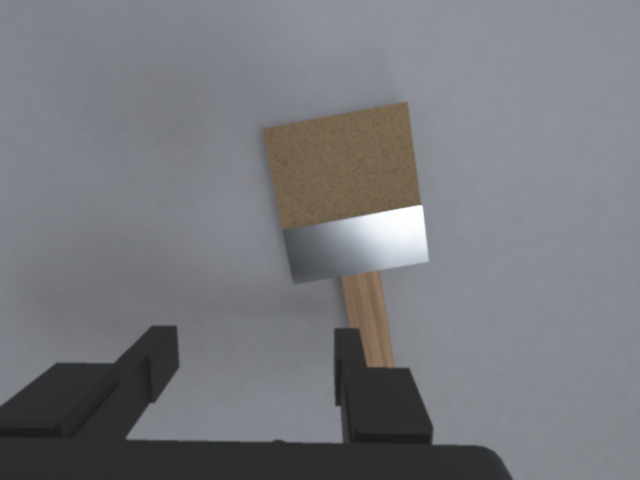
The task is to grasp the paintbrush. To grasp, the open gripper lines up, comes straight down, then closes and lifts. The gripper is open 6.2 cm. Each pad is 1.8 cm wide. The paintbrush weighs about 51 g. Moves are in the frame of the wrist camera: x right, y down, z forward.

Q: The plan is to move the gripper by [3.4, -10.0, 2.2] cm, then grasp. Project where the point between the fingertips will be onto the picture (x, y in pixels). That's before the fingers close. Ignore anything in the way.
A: [339, 113]

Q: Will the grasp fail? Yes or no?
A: Yes
